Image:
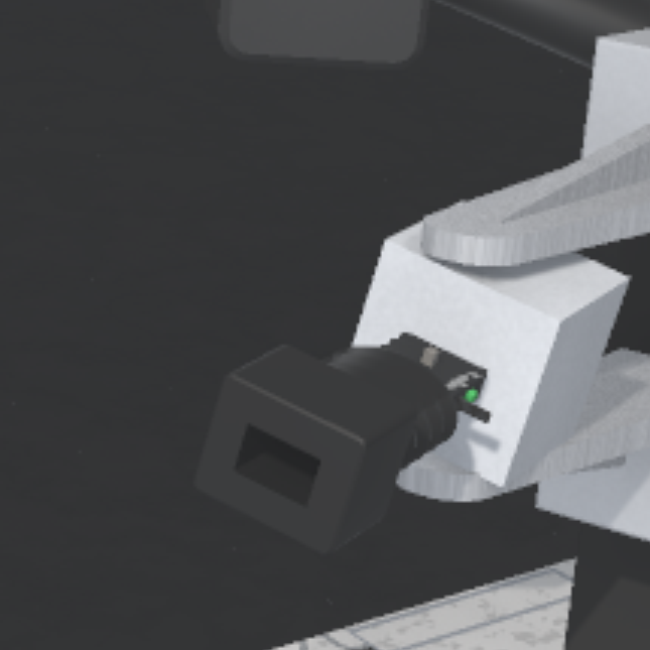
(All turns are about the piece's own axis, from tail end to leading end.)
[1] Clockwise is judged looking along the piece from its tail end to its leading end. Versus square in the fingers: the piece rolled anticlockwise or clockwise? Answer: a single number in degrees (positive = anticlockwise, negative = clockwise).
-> 13

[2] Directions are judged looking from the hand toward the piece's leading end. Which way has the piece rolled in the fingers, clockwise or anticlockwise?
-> Anticlockwise

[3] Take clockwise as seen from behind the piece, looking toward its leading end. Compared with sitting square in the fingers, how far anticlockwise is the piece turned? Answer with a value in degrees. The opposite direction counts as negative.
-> 13
